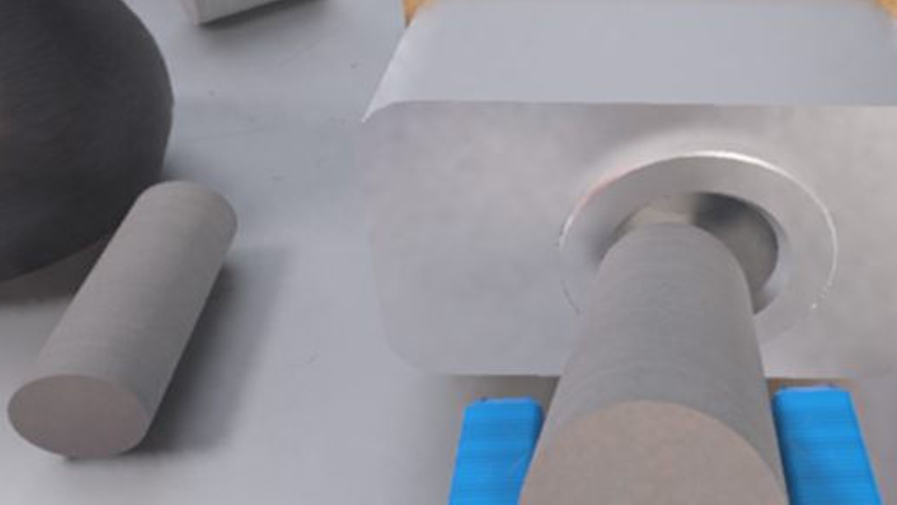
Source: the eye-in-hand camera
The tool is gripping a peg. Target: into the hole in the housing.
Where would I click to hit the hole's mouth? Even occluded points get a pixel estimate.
(697, 265)
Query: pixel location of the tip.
(670, 300)
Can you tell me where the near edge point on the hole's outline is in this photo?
(691, 200)
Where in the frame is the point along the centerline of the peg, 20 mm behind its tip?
(665, 365)
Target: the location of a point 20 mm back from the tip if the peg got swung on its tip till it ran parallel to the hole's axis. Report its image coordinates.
(681, 431)
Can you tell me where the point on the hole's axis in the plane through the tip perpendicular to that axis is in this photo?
(700, 293)
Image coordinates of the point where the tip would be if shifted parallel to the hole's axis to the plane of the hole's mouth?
(668, 272)
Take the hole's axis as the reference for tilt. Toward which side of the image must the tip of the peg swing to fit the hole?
Left
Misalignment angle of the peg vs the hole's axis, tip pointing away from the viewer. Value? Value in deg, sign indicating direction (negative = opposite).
27
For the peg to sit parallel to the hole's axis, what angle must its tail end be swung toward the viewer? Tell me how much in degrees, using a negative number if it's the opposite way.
-27
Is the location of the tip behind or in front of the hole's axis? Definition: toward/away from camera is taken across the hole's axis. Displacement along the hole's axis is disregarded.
behind
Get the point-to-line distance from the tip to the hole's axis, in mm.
4.5
